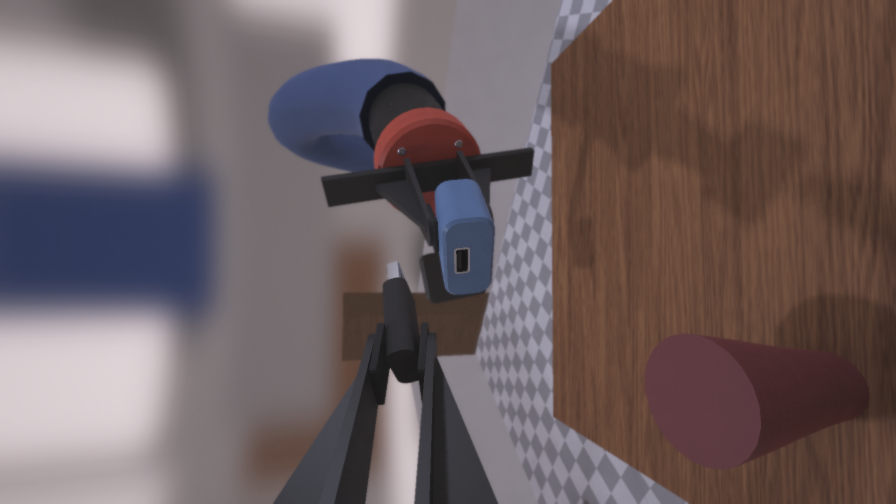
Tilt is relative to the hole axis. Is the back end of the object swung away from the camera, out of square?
No

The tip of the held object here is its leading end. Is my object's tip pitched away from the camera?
Yes.

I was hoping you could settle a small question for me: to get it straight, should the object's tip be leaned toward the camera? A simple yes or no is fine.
Yes

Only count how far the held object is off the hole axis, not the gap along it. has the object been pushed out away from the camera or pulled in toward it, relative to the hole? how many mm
pulled in toward the camera, 7 mm

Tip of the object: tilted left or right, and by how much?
Left by 3°

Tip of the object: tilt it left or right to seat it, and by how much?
Right by 3°

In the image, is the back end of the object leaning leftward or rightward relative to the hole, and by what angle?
Rightward, 3°

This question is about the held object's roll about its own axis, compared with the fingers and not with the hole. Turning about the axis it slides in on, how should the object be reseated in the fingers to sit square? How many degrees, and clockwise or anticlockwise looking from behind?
12 degrees clockwise

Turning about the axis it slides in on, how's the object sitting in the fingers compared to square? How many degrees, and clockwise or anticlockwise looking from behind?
12 degrees anticlockwise

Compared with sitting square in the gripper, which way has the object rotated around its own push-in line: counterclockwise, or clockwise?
It has rotated counterclockwise, by 12 degrees.

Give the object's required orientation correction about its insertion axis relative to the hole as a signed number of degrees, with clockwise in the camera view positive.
11°

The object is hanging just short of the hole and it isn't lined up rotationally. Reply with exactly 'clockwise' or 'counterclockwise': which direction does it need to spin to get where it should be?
clockwise

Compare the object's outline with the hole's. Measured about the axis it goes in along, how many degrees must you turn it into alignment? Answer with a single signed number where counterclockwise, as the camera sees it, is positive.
-11 degrees

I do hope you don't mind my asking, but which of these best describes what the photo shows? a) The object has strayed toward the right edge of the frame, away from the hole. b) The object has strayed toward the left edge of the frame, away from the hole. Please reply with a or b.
b
